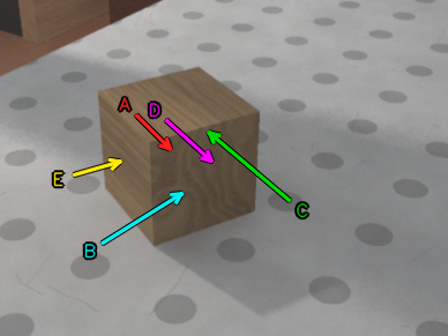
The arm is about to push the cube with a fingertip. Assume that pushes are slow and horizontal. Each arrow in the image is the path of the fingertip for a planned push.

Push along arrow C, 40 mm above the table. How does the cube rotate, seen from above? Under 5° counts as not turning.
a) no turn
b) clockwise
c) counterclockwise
c
